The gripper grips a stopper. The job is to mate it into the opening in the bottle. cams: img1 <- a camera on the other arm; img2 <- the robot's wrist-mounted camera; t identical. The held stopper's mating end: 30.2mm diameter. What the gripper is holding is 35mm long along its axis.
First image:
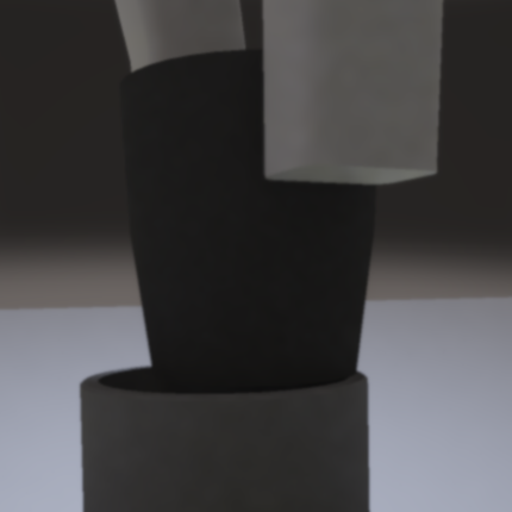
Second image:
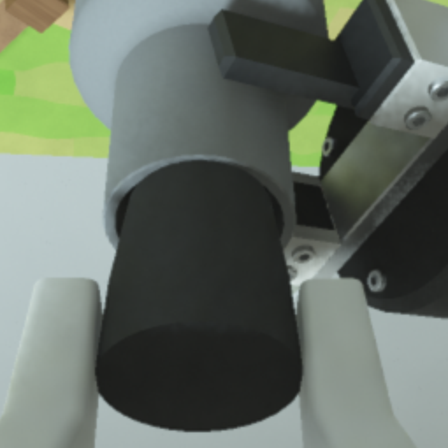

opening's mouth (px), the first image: (223, 375)
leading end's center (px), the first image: (254, 372)
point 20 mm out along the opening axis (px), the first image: (220, 213)
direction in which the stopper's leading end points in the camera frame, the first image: [0.02, 1.00, 0.03]
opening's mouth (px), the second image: (199, 225)
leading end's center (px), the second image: (200, 210)
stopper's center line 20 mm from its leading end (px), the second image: (199, 301)
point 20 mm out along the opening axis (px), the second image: (199, 315)
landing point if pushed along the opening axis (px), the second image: (200, 210)
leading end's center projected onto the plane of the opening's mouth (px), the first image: (254, 373)

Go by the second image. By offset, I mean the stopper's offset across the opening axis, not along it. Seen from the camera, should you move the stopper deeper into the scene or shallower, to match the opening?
Deeper

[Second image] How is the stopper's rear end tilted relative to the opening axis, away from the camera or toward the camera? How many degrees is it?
0°

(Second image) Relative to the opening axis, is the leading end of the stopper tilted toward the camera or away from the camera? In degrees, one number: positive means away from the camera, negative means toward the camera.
0

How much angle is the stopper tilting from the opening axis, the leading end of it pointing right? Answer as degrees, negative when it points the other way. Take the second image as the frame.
0

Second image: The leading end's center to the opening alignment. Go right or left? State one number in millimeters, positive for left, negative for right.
0.1

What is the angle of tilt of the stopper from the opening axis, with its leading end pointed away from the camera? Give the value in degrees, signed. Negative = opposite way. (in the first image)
0
